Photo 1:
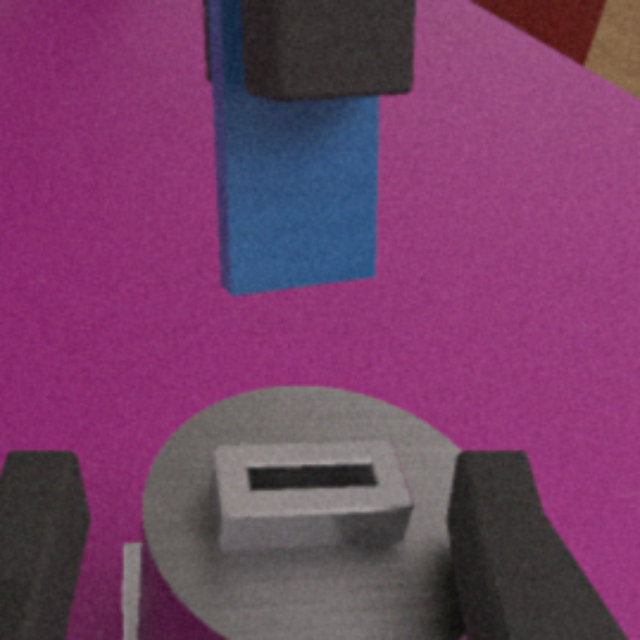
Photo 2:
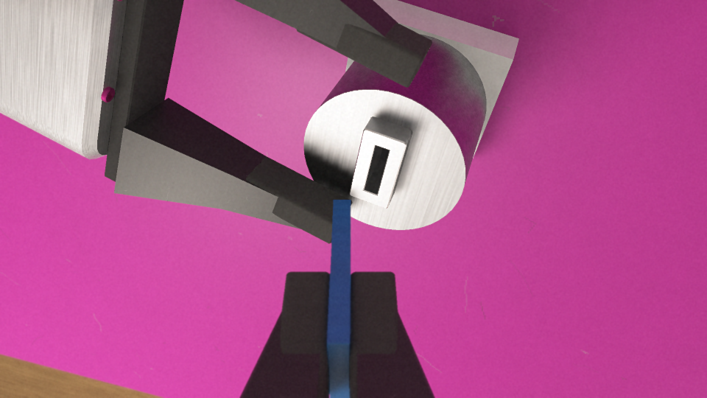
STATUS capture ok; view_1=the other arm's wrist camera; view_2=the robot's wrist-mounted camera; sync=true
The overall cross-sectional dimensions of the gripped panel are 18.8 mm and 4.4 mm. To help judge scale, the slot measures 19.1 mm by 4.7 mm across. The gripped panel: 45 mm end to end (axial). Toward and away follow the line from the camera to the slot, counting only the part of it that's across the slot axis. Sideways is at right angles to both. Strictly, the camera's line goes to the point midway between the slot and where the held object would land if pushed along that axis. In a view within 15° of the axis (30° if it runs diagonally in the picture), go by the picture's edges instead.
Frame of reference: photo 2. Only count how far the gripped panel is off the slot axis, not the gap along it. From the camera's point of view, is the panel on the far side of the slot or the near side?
The near side
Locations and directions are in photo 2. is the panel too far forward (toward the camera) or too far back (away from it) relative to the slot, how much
too far forward, 6.9 mm
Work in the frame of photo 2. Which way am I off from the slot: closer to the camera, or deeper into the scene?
Closer to the camera.
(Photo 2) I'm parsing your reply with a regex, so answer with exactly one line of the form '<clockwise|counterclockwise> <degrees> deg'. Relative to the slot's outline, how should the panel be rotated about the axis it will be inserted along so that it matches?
clockwise 11 deg
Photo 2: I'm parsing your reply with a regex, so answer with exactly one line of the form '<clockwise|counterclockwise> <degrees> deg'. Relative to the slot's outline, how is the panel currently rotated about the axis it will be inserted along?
counterclockwise 11 deg
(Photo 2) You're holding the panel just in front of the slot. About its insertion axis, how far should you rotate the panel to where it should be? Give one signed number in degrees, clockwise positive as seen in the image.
+11°
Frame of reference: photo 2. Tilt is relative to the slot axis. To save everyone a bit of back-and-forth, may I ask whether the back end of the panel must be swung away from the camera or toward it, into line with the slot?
Away
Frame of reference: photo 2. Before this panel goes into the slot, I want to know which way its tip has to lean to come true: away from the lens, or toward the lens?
Toward the lens
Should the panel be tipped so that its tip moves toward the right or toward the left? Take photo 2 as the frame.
Its tip should move toward the right.
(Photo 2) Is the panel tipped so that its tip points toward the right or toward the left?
Its tip points toward the left.
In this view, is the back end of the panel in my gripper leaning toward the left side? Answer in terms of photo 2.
No
